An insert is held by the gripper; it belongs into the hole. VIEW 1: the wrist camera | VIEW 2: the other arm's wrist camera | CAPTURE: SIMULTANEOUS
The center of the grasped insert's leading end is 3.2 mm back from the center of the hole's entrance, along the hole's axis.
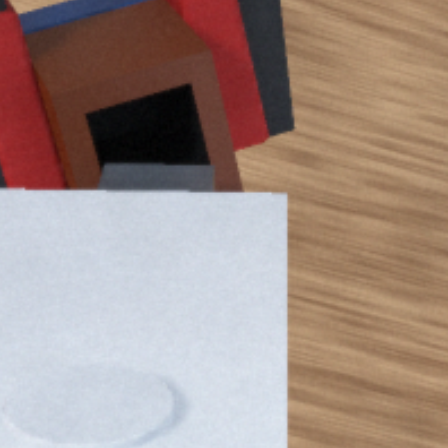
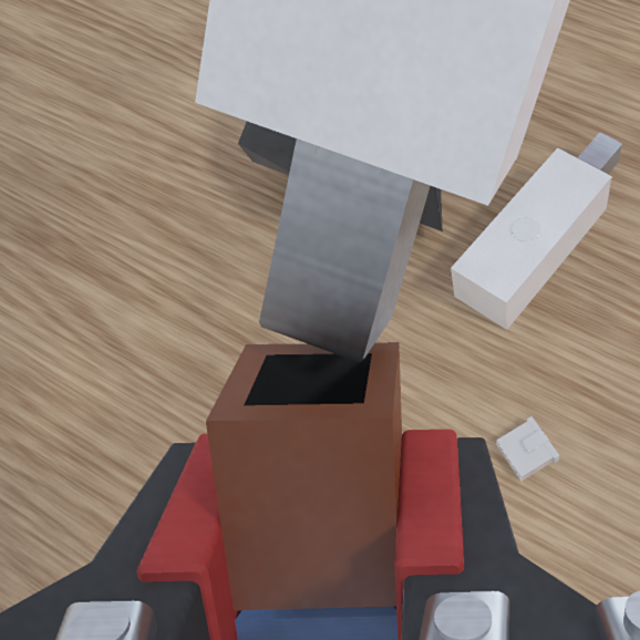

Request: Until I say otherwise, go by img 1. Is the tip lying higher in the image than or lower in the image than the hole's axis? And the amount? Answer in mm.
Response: Lower, 5.8 mm
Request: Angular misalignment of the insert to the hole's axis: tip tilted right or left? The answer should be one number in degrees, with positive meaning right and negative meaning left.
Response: +17.0
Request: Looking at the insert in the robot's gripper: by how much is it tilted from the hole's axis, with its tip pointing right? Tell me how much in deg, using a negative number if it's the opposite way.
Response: +17.0
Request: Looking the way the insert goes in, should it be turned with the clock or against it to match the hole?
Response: Against it
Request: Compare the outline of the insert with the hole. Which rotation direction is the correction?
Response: Counterclockwise
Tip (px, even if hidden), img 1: x=161, y=213
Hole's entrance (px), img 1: x=151, y=148
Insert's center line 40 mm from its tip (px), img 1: x=124, y=404
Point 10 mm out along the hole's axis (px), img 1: x=174, y=182
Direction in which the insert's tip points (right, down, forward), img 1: [-0.02, -0.43, 0.90]
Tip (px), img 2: x=328, y=324
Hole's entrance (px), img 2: x=312, y=377
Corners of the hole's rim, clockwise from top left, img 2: x=266, y=354, x=372, y=353, x=364, y=403, x=243, y=405
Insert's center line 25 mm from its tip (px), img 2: x=388, y=84
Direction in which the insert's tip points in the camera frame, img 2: [-0.29, 0.86, 0.43]
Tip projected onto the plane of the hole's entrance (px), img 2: x=330, y=353
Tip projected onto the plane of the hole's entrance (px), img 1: x=154, y=201
